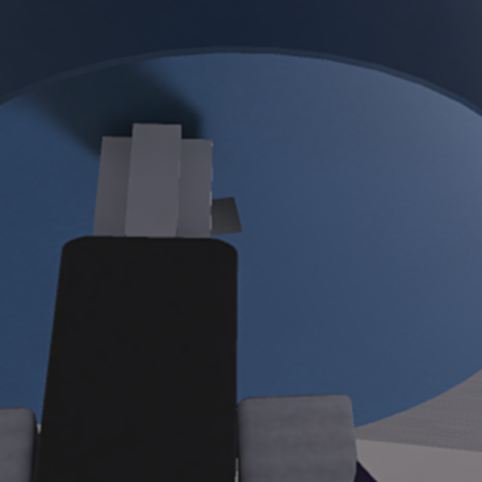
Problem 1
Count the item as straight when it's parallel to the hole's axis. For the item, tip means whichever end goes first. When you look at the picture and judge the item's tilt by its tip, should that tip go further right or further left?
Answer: The tip should go further left.
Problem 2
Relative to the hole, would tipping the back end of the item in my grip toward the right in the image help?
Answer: Yes
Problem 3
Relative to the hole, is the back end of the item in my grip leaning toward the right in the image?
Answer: No
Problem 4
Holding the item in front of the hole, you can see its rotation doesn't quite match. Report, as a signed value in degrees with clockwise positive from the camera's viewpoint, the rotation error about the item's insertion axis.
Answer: +10 degrees
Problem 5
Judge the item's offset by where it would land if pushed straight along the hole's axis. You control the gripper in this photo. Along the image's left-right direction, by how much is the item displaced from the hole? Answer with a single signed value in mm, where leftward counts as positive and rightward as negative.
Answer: +3.3 mm
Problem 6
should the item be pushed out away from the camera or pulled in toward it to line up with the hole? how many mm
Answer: pushed out away from the camera, 13.6 mm
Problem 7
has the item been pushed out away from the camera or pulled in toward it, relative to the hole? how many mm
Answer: pulled in toward the camera, 13.6 mm
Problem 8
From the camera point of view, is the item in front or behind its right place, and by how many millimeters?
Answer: In front, 13.6 mm
